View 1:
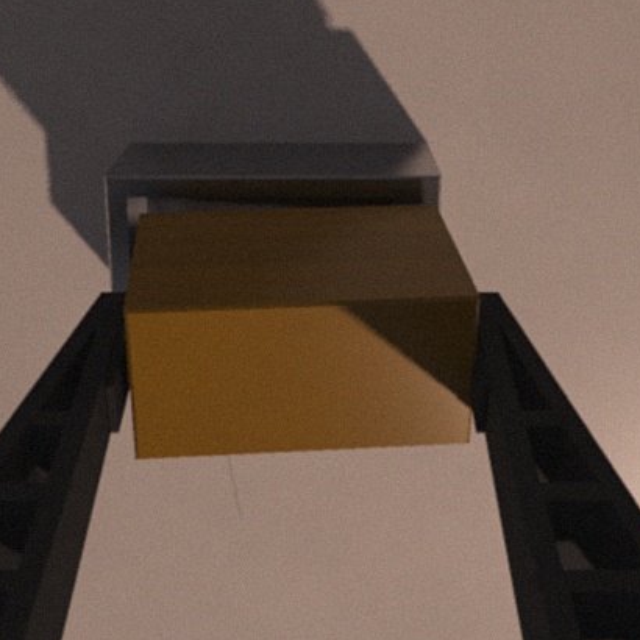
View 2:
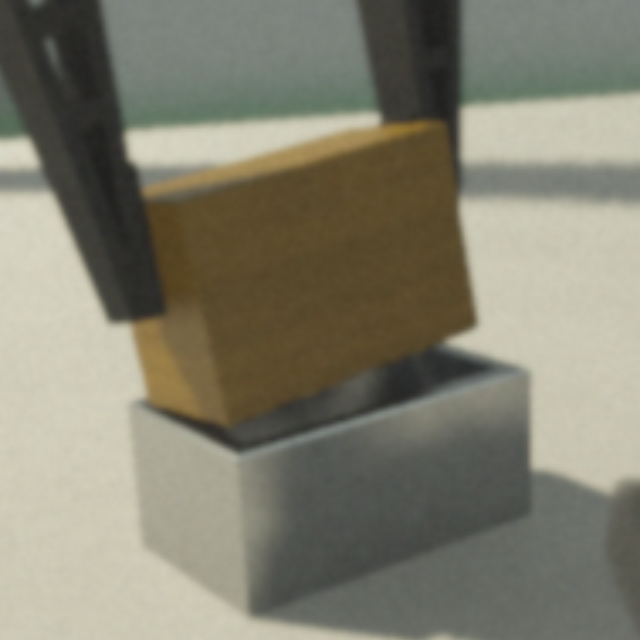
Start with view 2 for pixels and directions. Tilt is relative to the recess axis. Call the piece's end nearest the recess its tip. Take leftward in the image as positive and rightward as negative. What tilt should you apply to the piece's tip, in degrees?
8.2°

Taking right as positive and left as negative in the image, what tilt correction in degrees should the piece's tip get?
-8.2°

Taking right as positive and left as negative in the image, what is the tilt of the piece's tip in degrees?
8.2°

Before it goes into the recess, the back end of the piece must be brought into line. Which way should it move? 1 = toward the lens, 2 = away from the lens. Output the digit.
1

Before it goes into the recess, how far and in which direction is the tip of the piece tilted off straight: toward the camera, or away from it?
2.7° toward the camera

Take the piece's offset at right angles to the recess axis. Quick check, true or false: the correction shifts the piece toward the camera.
False

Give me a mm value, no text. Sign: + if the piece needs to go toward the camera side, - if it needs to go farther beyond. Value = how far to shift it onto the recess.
-1.7

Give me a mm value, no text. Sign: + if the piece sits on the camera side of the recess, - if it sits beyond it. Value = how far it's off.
1.7

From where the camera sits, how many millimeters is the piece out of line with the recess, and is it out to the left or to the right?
2.0 mm, to the left

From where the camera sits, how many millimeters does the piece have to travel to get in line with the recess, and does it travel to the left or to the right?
2.0 mm, to the right

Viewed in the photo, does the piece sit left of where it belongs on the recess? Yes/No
Yes
